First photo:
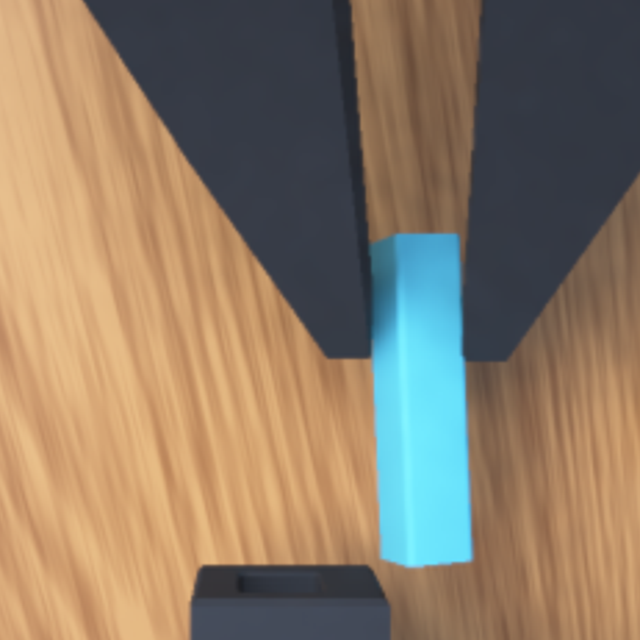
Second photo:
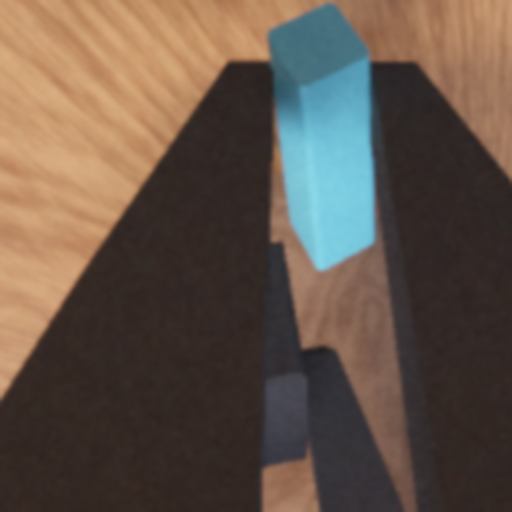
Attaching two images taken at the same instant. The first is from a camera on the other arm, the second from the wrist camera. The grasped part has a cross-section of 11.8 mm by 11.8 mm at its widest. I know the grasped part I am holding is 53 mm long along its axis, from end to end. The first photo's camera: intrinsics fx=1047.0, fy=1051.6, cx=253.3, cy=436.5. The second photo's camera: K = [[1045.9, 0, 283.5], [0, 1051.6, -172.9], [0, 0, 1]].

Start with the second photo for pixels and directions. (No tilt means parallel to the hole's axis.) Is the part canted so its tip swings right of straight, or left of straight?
Right
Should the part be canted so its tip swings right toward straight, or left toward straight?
Left
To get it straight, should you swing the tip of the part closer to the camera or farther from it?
farther
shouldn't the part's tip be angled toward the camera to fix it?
no
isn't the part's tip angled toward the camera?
yes
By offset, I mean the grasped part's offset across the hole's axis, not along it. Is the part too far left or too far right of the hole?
right
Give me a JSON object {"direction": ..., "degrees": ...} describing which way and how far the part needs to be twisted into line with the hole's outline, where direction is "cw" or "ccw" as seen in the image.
{"direction": "cw", "degrees": 18}
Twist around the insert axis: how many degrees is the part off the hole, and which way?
18°, counterclockwise
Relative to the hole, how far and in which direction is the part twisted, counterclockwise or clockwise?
It's twisted 18° counterclockwise.
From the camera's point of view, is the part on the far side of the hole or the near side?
The far side
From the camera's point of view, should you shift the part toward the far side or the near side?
The near side
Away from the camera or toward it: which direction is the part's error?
Away from the camera.
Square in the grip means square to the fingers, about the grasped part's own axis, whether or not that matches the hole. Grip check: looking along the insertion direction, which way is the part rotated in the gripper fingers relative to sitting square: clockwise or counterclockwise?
Counterclockwise
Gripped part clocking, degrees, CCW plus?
+28°
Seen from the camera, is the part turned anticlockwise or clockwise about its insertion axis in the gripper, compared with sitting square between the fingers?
Anticlockwise
